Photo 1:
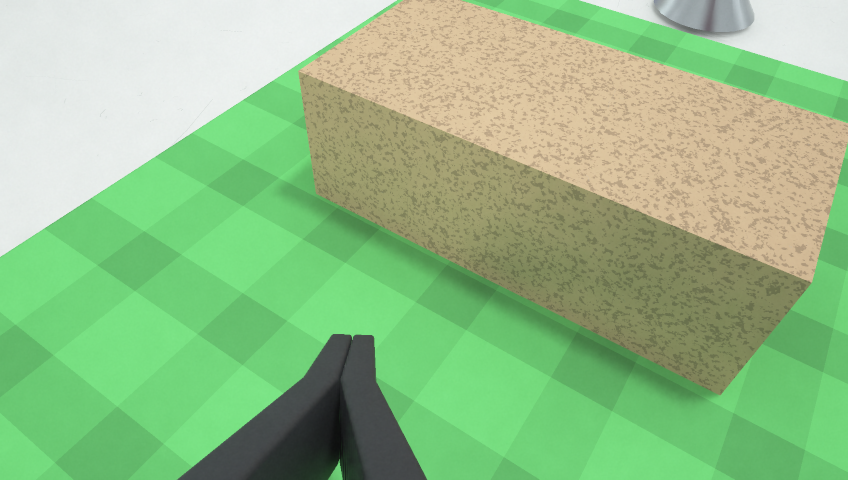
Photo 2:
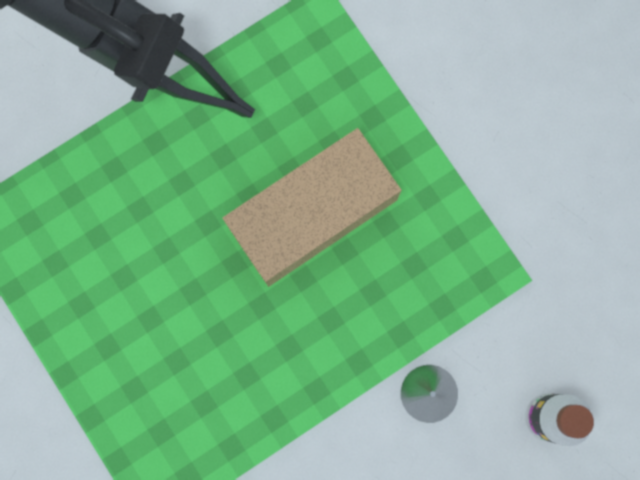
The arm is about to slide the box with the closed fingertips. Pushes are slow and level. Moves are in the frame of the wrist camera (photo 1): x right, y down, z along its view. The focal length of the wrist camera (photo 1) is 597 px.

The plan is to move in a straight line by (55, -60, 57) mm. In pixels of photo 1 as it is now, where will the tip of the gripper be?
(554, 136)

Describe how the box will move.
It slides along with almost no turn.

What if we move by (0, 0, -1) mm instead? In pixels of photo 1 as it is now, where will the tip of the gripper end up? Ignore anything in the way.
(353, 375)

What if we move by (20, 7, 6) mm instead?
(444, 400)

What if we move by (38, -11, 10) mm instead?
(525, 318)

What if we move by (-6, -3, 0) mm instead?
(324, 358)

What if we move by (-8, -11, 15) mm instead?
(326, 311)

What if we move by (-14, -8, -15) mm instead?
(268, 346)

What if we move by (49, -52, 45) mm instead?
(542, 158)
